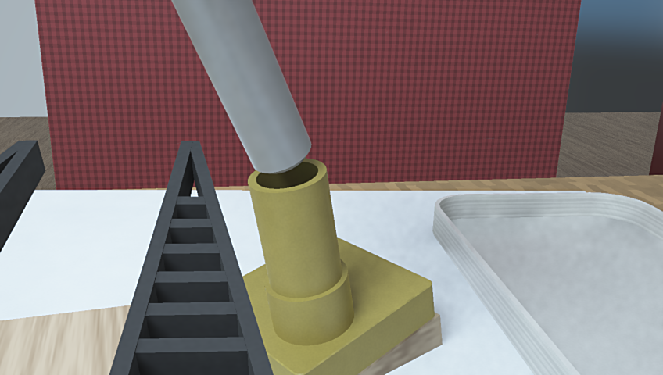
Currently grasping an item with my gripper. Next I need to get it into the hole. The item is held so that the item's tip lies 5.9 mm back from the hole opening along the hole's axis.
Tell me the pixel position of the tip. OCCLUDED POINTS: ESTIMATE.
[284, 158]
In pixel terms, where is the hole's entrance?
[287, 174]
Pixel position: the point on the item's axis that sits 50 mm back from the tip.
[220, 17]
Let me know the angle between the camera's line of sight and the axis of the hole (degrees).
66°
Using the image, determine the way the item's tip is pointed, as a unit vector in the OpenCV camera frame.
[0.32, 0.77, 0.56]
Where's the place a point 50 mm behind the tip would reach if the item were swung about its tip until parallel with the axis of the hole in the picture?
[255, 2]
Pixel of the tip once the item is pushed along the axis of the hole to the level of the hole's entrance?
[287, 174]
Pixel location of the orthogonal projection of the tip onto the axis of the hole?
[284, 158]
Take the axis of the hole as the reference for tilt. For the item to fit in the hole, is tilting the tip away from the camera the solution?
No
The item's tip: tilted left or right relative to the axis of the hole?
right
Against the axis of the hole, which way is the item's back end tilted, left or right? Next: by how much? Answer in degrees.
left, 12°
